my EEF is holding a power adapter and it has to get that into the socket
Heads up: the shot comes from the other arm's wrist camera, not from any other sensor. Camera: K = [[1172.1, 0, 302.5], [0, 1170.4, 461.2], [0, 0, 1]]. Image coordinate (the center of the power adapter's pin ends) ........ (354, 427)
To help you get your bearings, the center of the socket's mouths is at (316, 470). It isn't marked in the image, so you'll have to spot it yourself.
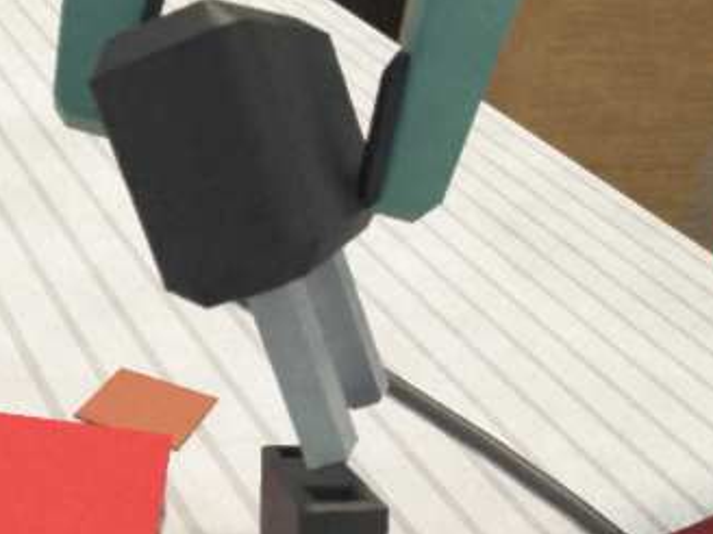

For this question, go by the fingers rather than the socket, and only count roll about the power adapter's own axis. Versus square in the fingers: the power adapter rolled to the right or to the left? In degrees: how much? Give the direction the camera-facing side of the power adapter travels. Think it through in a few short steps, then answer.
Across its leading end, its midline runs from (336, 432) to (372, 422)
Square in the fingers, that would run from (336, 434) to (372, 420)
So it's rolled about 21° to the left
Answer: Left, 21 degrees
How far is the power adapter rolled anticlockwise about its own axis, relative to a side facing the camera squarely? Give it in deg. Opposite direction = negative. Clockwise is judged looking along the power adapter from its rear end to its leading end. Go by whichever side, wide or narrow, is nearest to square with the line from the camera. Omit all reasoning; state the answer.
-14
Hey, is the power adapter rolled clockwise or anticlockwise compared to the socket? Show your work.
Across its leading end, its midline runs from (336, 432) to (372, 422)
Matched to the socket, that would run from (336, 434) to (372, 420)
So it's rolled about 21° clockwise
Answer: Clockwise
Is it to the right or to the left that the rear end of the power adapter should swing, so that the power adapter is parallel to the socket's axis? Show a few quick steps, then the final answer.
Leading end at (354, 427)
30 mm back along its center line: (256, 148)
If it were straight, that would be at (359, 131)
The difference has a component of 101.9 px to the left
At about 10.05 px/mm, that's 101.9 / 10.05 = 10.1 mm
Its rear end leans asin(10.1 / 30) = 20° that way, so its leading end points to the right
Answer: Right
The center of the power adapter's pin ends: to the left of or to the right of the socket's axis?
Right
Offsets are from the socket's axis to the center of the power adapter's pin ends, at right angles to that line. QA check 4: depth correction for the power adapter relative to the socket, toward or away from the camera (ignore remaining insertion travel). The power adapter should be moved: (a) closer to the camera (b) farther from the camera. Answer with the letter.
a
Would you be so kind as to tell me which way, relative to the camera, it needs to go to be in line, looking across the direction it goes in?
Toward the camera
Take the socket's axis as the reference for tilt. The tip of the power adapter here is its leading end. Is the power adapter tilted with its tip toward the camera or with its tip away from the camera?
It's tilted 4° with its tip away from the camera.
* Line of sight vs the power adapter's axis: 78 degrees
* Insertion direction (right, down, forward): [-0.01, 0.98, 0.19]
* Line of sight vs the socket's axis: 79 degrees
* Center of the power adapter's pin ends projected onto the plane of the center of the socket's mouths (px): (354, 466)
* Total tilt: 20 degrees
